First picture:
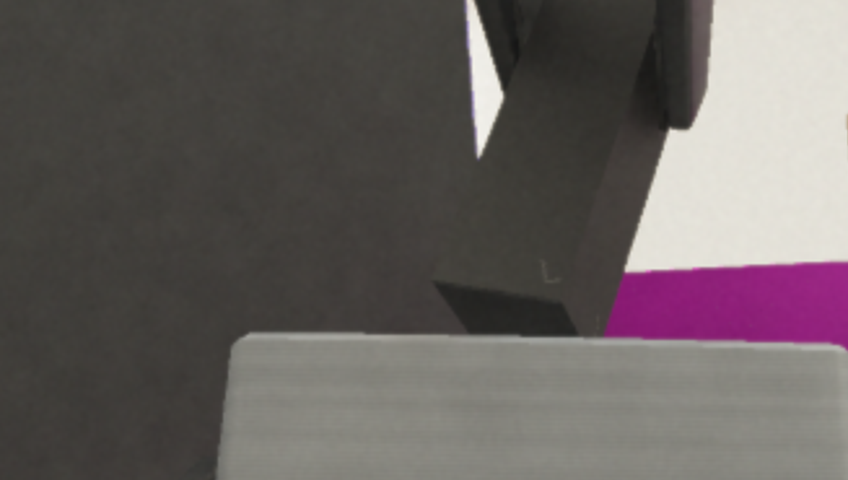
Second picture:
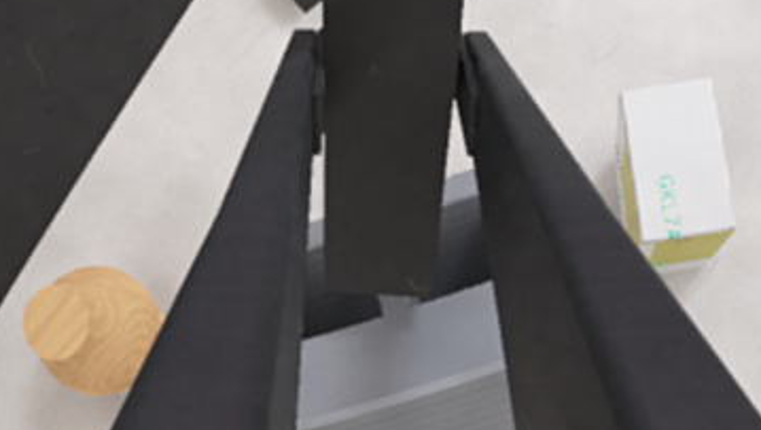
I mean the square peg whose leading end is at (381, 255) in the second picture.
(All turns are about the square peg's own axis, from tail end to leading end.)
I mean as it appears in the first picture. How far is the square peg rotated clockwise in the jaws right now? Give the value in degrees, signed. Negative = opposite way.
-5
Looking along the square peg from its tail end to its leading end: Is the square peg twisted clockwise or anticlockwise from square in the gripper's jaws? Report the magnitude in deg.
Clockwise, 5 degrees
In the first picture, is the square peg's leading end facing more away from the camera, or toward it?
Toward
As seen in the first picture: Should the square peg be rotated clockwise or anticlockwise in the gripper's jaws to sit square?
Clockwise
